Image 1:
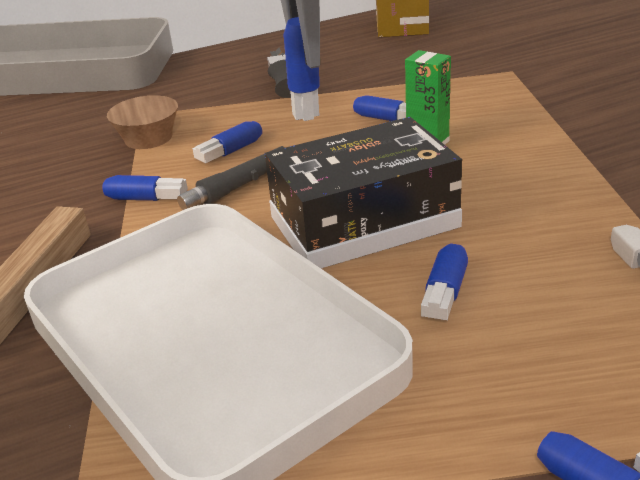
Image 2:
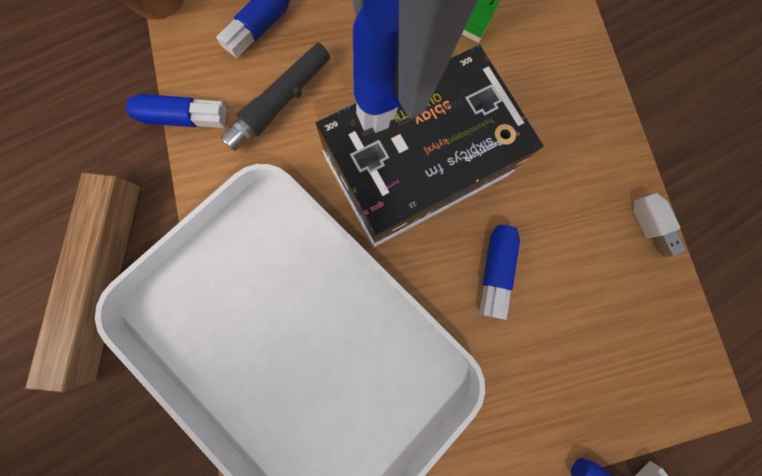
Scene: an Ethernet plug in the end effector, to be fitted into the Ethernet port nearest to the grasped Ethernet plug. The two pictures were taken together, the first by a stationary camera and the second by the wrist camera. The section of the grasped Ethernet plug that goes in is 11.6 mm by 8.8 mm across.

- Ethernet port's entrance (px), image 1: (305, 166)
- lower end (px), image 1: (305, 115)
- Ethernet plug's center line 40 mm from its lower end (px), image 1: (300, 36)
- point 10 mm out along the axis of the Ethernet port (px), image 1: (304, 148)
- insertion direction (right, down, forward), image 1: [0.07, 0.83, 0.56]
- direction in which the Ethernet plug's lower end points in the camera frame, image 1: [0.05, 0.78, 0.62]
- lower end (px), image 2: (375, 116)
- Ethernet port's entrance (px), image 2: (369, 156)
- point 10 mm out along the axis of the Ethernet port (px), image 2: (369, 145)
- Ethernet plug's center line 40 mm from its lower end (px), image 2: (386, 35)
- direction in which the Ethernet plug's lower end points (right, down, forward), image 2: [-0.08, 0.07, 0.99]
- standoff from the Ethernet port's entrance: 25.9 mm
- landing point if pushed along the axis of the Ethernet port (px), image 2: (373, 148)
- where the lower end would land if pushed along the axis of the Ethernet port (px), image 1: (310, 162)
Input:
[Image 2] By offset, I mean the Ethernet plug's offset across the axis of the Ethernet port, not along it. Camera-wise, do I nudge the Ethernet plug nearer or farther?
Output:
nearer
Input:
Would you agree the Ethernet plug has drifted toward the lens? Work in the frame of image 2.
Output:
No
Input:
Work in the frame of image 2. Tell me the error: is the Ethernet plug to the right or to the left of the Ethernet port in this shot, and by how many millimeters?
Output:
To the right, 1.7 millimeters
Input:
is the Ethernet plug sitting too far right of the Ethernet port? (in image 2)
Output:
yes
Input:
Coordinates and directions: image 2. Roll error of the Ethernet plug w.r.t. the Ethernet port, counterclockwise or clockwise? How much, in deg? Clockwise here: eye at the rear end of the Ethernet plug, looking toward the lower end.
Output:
clockwise, 5°
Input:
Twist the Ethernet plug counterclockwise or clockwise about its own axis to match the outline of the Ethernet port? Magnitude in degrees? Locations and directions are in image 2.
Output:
counterclockwise, 5°
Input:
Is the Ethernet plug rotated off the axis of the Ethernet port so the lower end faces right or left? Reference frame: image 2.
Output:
left
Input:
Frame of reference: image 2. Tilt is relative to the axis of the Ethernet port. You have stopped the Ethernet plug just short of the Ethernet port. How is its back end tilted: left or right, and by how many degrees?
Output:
Right, 2°
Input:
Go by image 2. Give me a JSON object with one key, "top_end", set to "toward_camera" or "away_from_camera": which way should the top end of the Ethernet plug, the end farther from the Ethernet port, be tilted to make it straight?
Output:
{"top_end": "away_from_camera"}
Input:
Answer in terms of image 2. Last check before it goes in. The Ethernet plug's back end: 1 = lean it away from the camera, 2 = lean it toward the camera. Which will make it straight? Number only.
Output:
1
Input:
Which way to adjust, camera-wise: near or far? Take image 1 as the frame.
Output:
Near.
